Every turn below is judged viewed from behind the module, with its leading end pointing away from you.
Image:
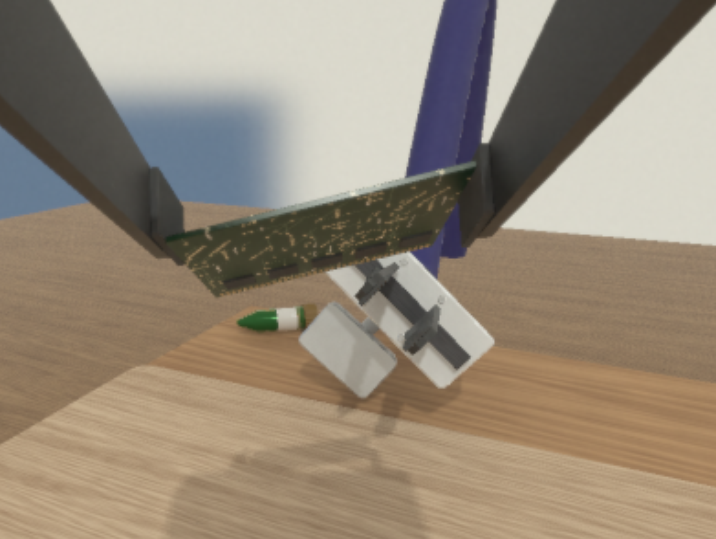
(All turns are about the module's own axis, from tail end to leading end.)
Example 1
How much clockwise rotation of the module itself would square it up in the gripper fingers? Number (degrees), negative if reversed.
10.0
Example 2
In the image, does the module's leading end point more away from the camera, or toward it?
away
